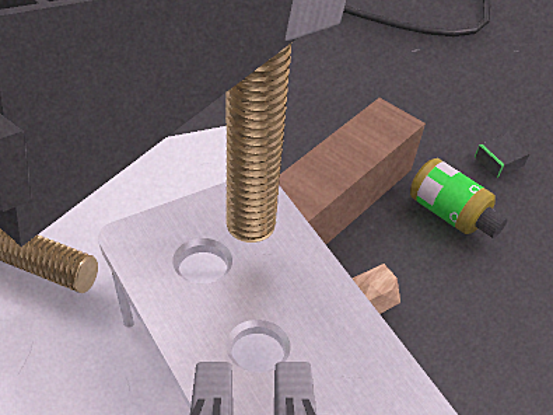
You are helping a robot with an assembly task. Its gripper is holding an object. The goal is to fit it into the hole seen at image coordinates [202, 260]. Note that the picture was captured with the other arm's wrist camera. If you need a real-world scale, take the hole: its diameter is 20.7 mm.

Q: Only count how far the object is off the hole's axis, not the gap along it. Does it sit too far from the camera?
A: Yes.

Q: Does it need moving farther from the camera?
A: No.

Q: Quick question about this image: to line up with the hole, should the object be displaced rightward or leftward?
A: It should be displaced leftward.

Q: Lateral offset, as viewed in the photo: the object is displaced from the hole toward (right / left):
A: Right
